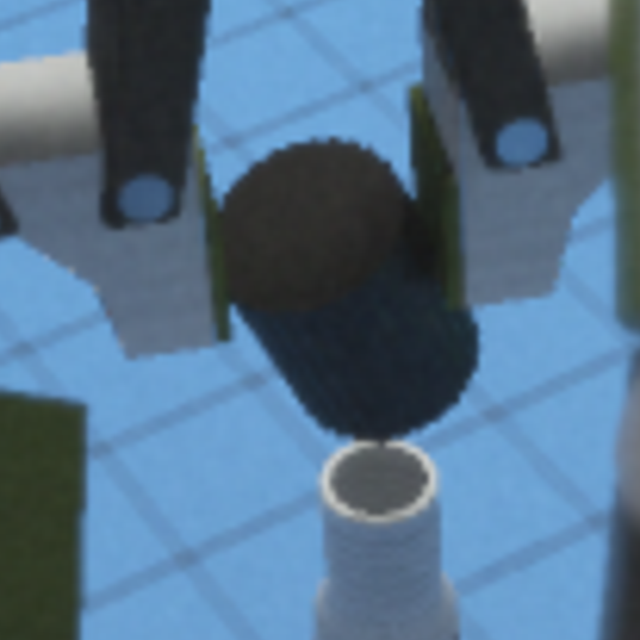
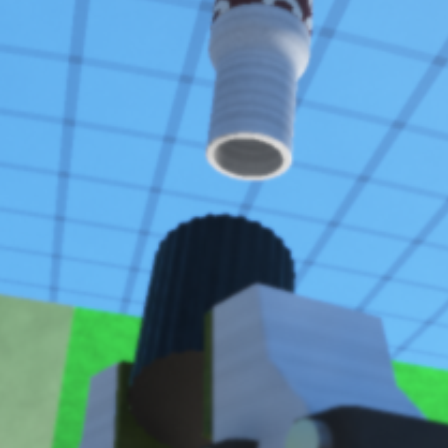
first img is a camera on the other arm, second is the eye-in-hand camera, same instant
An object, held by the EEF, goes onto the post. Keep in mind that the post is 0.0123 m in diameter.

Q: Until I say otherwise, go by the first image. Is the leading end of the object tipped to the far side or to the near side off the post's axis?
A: Far side

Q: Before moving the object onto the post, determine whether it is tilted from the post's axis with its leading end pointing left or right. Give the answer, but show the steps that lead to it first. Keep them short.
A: Leading end at (387, 357)
20 mm back along its center line: (320, 249)
If it were straight, that would be at (379, 200)
The difference has a component of 62.0 px left
At about 10.88 px/mm, that's 62.0 / 10.88 = 5.7 mm
Its tail end leans asin(5.7 / 20) = 17° that way, so its leading end points right
So: Right

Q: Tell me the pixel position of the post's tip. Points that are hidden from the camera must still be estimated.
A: (378, 479)

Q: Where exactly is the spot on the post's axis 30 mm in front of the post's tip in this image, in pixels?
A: (367, 258)

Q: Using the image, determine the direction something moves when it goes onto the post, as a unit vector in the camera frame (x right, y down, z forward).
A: [0.07, 0.74, 0.67]

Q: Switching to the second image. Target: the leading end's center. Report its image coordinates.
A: (224, 269)

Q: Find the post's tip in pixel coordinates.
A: (248, 158)

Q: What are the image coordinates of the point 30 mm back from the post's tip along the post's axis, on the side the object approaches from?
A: (228, 352)

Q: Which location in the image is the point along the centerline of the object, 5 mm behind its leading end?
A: (221, 294)

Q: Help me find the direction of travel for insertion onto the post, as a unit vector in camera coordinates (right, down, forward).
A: [0.10, -0.94, 0.33]

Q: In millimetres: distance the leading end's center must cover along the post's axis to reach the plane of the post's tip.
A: 17.9 mm

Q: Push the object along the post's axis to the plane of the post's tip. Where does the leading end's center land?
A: (236, 158)

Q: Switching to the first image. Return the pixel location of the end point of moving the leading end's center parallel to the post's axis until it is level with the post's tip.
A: (392, 486)

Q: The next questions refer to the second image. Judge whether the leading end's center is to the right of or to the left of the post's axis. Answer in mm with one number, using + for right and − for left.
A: -1.7
